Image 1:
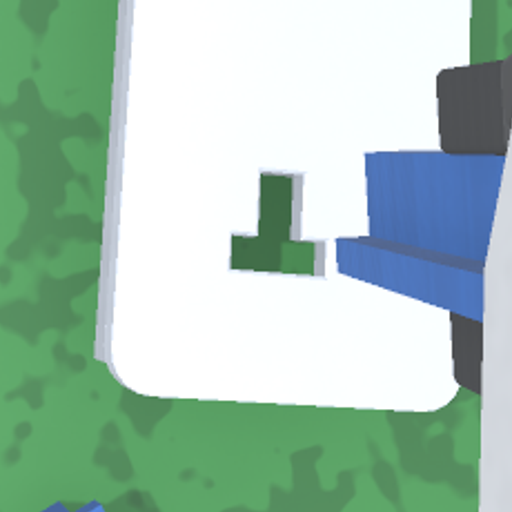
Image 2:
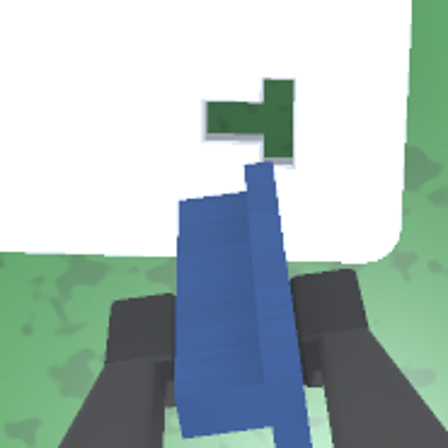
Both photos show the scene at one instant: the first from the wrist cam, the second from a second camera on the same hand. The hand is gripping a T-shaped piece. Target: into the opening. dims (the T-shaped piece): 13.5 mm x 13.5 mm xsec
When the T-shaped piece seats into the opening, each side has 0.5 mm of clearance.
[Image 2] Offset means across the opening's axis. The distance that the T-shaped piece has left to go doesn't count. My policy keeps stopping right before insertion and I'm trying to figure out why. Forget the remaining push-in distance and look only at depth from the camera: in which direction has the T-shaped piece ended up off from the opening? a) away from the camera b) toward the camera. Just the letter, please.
a
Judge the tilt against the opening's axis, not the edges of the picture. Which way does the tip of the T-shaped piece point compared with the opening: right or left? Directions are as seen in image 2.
Left
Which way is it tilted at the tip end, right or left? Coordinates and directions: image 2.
left
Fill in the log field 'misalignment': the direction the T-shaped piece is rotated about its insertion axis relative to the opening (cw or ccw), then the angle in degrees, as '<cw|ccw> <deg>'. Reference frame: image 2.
ccw 8
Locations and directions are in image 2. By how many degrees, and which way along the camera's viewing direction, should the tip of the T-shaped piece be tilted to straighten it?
5° away from the camera
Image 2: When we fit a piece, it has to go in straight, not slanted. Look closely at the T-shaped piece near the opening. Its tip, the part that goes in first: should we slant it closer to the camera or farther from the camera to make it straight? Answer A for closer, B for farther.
B
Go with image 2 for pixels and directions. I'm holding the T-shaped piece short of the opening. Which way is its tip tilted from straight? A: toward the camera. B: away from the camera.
A
